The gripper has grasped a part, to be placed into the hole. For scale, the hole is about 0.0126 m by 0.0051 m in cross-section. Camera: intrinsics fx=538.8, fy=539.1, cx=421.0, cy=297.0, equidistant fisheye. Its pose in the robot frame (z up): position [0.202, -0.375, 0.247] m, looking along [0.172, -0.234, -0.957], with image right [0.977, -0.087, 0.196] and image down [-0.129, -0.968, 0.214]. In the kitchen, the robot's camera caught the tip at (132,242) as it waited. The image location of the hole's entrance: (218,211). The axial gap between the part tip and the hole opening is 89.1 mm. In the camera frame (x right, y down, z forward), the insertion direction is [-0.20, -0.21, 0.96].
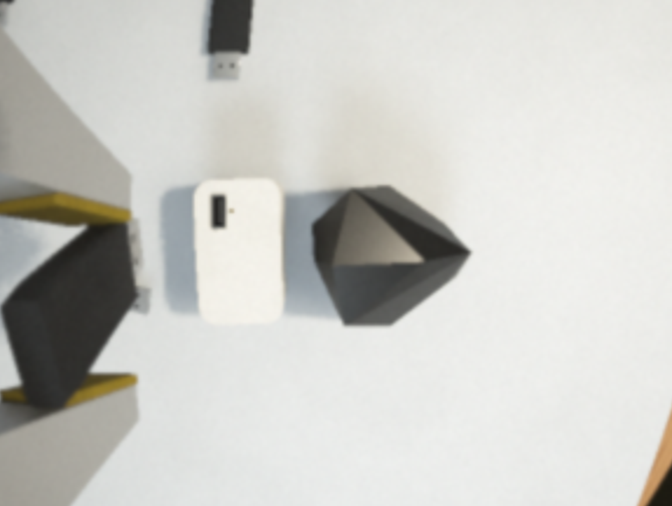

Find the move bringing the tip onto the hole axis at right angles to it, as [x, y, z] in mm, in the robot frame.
[5.2, 1.0, 0.0]

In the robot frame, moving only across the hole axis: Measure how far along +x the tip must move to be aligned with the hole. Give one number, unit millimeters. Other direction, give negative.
5

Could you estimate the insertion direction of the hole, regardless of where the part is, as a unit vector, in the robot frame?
[0.00, 0.00, -1.00]

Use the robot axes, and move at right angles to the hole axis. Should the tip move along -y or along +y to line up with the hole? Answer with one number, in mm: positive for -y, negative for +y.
-1

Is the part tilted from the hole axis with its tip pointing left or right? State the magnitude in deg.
0.2° left

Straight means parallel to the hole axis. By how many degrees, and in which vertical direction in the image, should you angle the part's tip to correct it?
10.9° down

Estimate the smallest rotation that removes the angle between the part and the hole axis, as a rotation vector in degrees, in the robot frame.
[-11, 1, 0]

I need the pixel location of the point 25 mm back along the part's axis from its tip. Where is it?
(95,282)

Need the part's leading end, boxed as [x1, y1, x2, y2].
[121, 216, 144, 267]

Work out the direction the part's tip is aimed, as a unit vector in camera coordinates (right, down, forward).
[-0.20, -0.39, 0.90]

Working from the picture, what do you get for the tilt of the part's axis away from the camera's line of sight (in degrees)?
25.1

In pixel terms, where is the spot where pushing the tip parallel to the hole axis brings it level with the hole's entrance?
(205,216)
